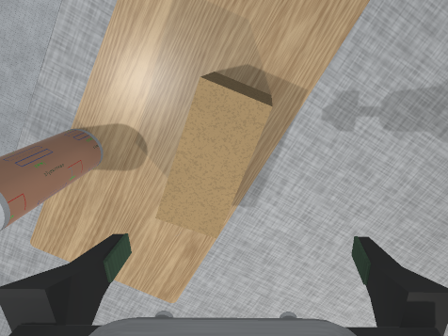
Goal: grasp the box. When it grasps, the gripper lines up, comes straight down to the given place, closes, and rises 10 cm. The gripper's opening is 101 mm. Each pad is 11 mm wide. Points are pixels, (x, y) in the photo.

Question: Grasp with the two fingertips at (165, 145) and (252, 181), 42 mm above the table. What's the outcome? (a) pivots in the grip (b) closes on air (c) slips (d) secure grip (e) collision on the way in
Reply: d
